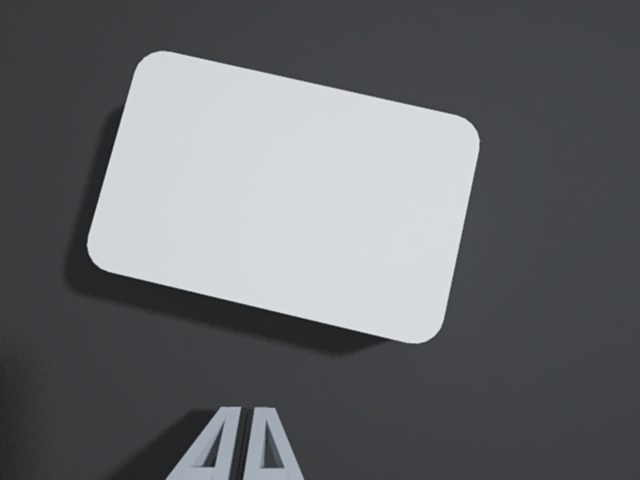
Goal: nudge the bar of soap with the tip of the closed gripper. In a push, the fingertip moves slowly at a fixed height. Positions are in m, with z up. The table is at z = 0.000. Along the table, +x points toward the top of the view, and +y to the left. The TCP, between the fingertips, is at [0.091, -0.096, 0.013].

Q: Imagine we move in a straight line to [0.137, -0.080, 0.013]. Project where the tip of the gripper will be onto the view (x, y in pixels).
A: [187, 224]

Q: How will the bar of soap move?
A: It slides, and turns clockwise by about 20° (seen from above).

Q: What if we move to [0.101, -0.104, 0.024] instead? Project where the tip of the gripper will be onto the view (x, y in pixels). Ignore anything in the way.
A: [280, 379]
